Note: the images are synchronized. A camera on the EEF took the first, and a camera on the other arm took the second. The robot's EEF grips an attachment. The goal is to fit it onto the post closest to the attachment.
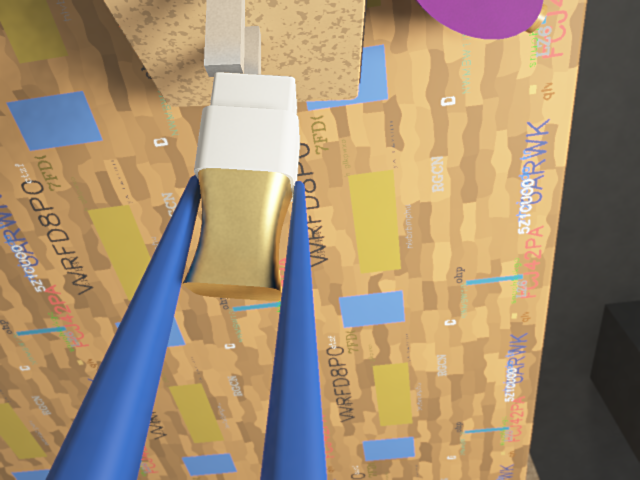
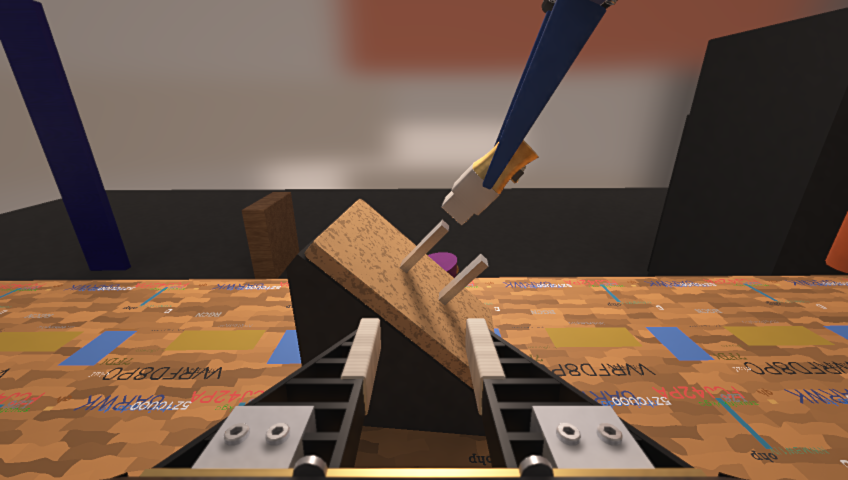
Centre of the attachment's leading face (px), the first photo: [257, 91]
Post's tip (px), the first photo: [224, 70]
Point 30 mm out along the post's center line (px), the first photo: [221, 166]
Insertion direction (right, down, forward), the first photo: [-0.03, -0.96, 0.27]
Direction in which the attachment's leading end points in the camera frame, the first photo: [0.06, -0.96, 0.26]
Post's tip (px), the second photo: [445, 225]
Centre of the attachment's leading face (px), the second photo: [453, 211]
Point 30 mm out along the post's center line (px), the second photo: [480, 189]
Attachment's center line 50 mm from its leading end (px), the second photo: [513, 151]
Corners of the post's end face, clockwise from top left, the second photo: [442, 219], [449, 225], [448, 231], [441, 224]
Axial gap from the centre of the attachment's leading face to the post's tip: 8 mm
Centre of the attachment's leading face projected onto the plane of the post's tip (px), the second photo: [445, 219]
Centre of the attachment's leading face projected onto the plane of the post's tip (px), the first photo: [257, 67]

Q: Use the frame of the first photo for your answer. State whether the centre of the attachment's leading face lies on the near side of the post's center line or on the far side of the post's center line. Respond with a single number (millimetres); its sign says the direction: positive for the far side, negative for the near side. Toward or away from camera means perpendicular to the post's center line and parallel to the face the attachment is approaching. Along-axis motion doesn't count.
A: -3

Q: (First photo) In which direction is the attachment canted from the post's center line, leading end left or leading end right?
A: Right

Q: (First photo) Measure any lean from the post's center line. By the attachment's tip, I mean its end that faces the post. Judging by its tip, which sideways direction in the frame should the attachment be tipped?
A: Left

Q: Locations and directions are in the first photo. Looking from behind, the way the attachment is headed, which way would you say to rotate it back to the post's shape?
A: Counterclockwise.

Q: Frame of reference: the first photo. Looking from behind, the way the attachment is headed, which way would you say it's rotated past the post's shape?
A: Clockwise.

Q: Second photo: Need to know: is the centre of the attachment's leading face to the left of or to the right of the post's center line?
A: Left

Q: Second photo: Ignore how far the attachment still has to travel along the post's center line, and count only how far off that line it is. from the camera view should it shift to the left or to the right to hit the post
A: to the right
